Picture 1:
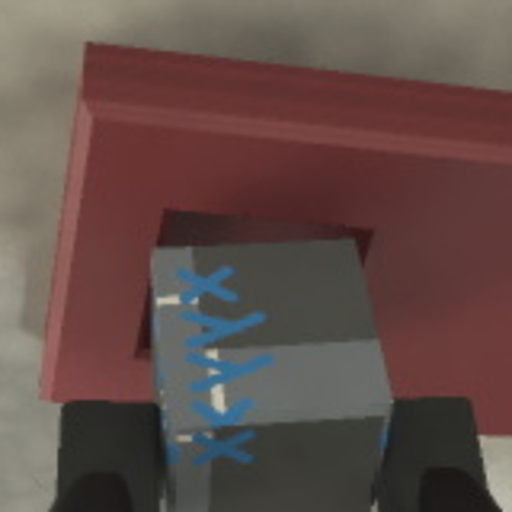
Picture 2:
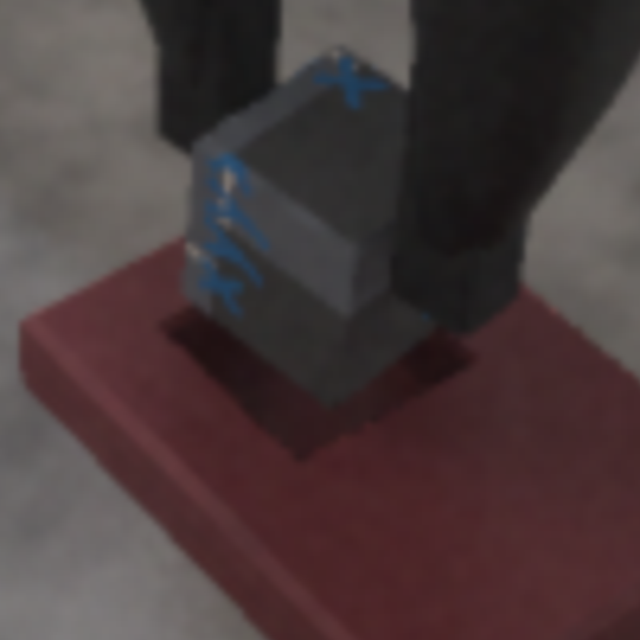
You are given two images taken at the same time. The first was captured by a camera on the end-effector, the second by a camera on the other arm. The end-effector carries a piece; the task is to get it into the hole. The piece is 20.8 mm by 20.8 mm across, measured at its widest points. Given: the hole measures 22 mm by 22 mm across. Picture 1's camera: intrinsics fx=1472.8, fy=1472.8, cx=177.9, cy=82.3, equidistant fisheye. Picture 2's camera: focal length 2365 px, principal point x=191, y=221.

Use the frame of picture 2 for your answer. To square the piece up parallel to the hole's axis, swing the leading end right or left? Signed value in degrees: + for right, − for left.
3

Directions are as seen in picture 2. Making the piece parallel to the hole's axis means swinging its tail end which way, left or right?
left

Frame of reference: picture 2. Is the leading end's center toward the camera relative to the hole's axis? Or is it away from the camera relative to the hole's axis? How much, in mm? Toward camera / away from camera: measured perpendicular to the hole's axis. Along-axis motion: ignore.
2.3 mm away

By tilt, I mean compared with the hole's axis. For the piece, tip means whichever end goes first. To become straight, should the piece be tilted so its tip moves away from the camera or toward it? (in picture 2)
It should be tilted so its tip moves toward the camera.

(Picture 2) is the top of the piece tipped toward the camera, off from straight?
yes

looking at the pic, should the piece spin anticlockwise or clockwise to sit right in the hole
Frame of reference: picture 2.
clockwise

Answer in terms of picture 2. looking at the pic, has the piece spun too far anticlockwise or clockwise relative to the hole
anticlockwise
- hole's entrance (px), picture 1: x=255, y=298
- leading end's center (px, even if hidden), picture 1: x=248, y=307
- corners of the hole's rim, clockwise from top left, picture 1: x=171, y=215, x=376, y=236, x=330, y=371, x=142, y=354
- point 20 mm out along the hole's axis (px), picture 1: x=265, y=440
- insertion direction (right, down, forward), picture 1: [-0.01, -0.61, 0.79]
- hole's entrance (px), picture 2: x=317, y=342
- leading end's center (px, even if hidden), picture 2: x=324, y=303
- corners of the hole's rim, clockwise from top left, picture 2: x=167, y=326, x=330, y=238, x=468, y=357, x=302, y=456
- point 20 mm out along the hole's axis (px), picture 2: x=327, y=200
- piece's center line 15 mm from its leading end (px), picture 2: x=339, y=202
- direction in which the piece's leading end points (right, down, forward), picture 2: [-0.05, 0.68, 0.73]
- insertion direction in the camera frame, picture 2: [-0.01, 0.72, 0.69]
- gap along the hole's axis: 3.4 mm
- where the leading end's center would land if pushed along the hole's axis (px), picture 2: x=323, y=326
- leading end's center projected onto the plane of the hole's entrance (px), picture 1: x=246, y=284

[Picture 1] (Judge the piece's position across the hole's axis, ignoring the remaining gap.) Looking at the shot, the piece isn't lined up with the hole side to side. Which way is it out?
Left
